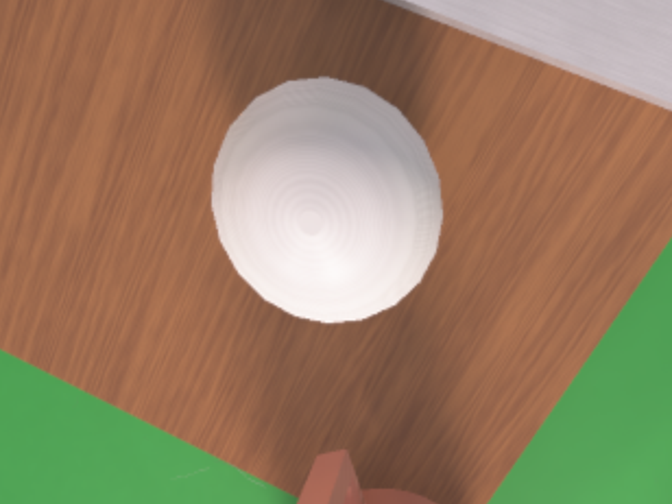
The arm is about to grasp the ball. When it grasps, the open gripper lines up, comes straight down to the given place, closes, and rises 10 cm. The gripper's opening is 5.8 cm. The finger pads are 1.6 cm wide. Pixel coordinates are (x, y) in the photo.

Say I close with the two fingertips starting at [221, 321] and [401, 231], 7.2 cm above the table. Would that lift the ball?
No
